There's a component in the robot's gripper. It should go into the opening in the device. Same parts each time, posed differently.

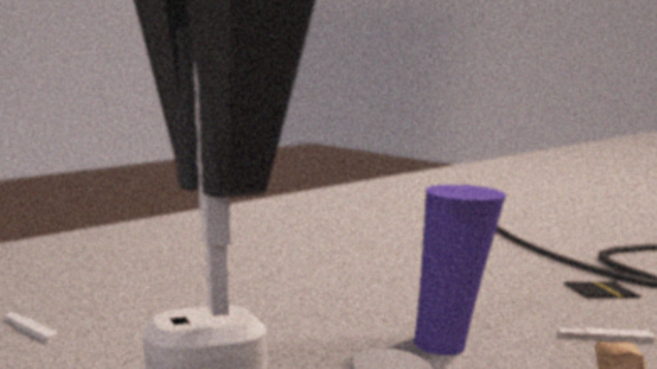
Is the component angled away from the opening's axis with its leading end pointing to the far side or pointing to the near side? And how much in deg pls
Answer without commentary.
0 degrees

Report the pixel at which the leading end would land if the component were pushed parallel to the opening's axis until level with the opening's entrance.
(218, 327)

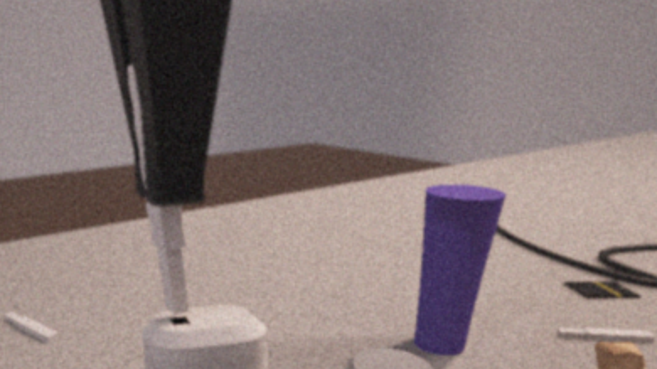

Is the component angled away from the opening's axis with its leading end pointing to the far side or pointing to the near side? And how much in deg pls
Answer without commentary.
4 degrees to the far side

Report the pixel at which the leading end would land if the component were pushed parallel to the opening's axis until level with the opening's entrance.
(177, 317)

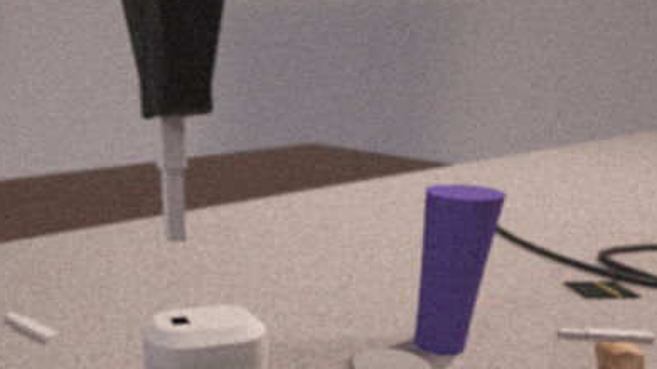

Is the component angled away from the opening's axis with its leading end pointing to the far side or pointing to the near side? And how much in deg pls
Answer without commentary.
0 degrees

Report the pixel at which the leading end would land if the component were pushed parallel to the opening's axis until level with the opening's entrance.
(179, 320)

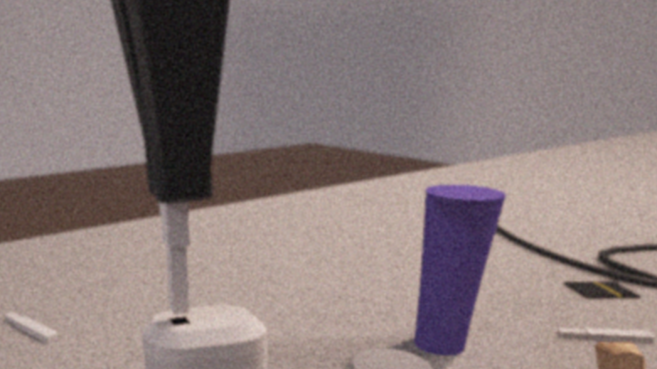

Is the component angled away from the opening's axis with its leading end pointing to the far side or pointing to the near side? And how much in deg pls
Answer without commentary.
0 degrees

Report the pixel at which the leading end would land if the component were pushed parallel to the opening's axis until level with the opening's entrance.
(179, 320)

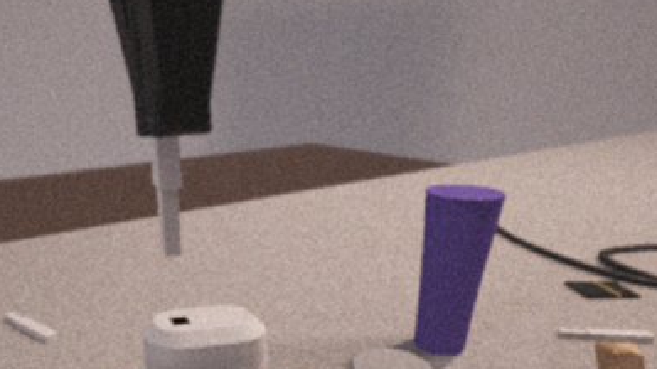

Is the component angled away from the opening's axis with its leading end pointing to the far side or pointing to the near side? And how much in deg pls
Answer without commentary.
10 degrees to the far side

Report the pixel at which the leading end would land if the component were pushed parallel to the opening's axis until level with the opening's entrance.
(174, 316)

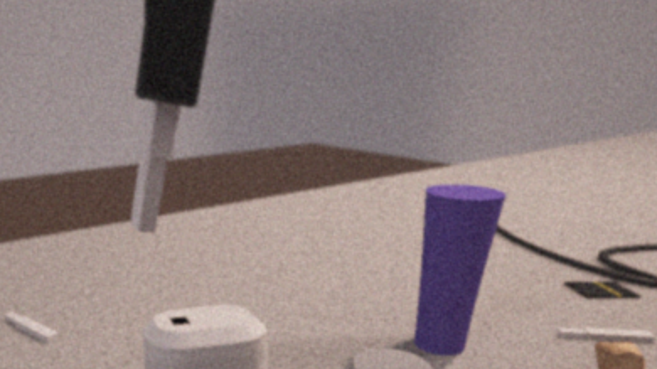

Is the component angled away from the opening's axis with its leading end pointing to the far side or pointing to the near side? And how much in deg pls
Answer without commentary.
6 degrees to the far side

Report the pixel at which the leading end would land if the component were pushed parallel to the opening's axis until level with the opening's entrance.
(149, 331)

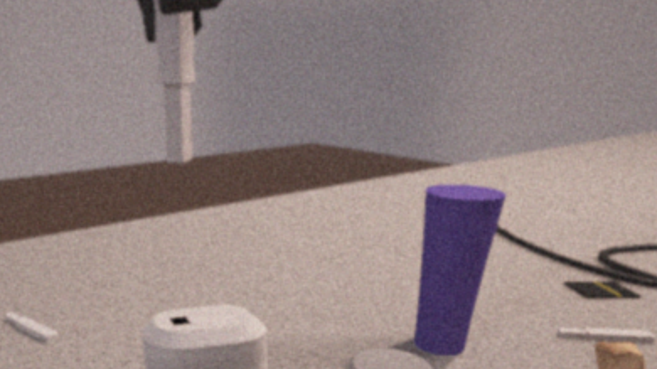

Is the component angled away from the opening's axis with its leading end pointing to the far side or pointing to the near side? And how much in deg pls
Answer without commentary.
6 degrees to the far side

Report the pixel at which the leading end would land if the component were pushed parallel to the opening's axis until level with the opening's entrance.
(187, 320)

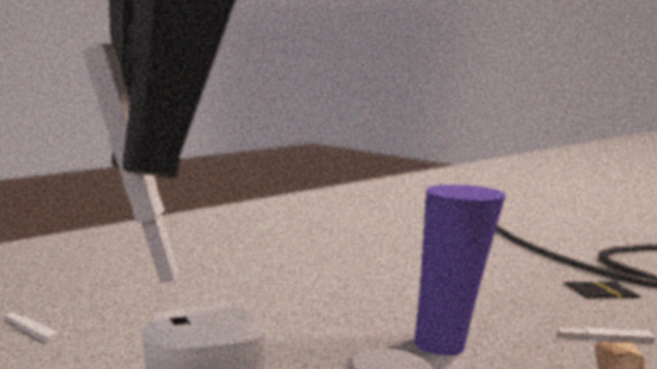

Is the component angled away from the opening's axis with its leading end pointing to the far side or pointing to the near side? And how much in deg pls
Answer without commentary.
2 degrees to the far side

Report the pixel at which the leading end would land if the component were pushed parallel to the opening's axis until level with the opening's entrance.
(171, 309)
